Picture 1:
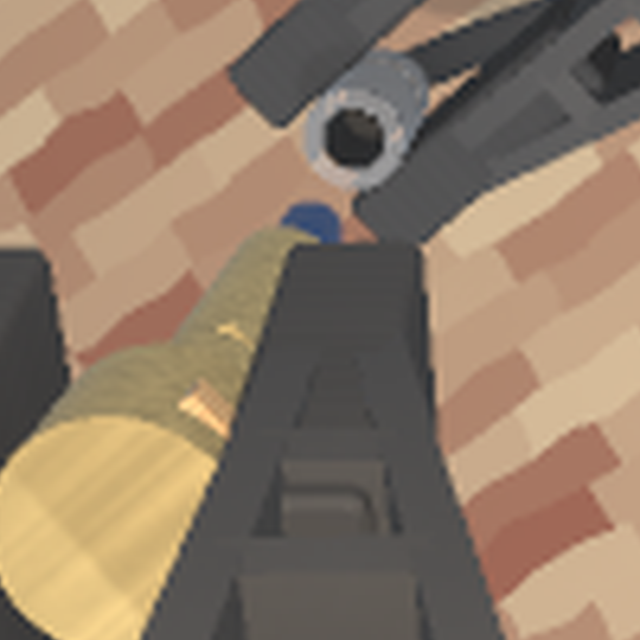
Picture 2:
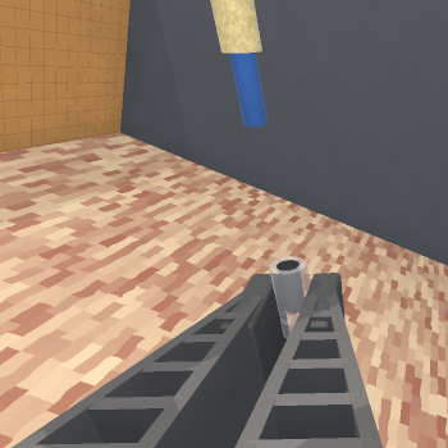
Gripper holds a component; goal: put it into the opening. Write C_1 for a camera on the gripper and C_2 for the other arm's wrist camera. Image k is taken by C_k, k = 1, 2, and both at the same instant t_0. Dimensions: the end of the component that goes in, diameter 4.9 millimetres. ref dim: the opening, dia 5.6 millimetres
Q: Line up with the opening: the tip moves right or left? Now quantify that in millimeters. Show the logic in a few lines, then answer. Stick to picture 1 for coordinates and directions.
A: Tip at (312, 230), opening at (353, 139)
Gap along the axis ≈ 35.2 mm
Pushed straight in, it lands at (370, 136)
Its miss has a component of 17.7 px right
Scale that way ≈ 10.65 px/mm
Offset = 17.7 / 10.65 = 1.7 mm
Final answer: 1.7 mm left
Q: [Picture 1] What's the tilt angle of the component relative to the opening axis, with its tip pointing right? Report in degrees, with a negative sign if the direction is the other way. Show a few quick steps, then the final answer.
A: Tip at (312, 230)
50 mm back along its center line: (176, 448)
If it were straight, that would be at (176, 448)
The difference has a component of 0.0 px right
At about 17.39 px/mm, that's 0.0 / 17.39 = 0.0 mm
Its back end leans asin(0.0 / 50) = 0° that way
Final answer: 0
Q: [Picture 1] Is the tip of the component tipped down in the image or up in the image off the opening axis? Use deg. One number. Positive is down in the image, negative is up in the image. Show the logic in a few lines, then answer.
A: Tip at (312, 230)
50 mm back along its center line: (176, 448)
If it were straight, that would be at (176, 448)
The difference has a component of 0.0 px down in the image
At about 16.37 px/mm, that's 0.0 / 16.37 = 0.0 mm
Its back end leans asin(0.0 / 50) = 0° that way
Final answer: 0
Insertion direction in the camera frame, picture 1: [-0.01, -0.35, 0.94]
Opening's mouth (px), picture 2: (287, 265)
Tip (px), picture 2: (256, 124)
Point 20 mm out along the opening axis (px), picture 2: (274, 191)
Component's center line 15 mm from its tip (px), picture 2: (240, 43)
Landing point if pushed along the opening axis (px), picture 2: (283, 267)
